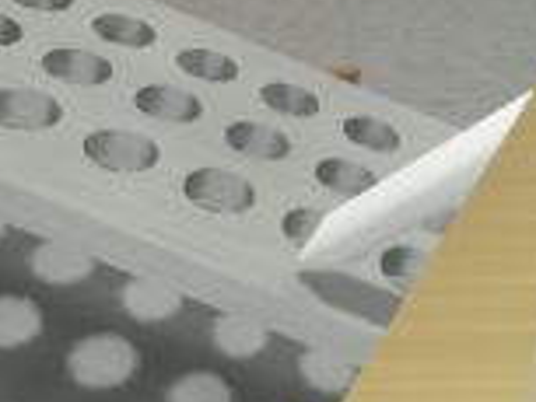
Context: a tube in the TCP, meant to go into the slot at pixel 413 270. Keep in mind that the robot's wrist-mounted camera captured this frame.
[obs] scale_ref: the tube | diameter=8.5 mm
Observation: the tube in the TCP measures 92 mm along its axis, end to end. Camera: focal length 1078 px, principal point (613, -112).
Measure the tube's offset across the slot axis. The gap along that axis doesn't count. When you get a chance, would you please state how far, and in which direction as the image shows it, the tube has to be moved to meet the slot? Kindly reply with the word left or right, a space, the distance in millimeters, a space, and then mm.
right 17.1 mm
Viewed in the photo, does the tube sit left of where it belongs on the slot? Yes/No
Yes
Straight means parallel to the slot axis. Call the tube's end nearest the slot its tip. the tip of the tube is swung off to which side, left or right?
left
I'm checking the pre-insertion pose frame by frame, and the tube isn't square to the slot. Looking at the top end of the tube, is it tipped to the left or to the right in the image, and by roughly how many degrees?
To the right, about 32°
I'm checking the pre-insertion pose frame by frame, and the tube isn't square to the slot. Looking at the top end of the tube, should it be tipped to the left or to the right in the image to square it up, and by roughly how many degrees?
To the left, about 32°
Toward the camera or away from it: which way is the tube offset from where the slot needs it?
Toward
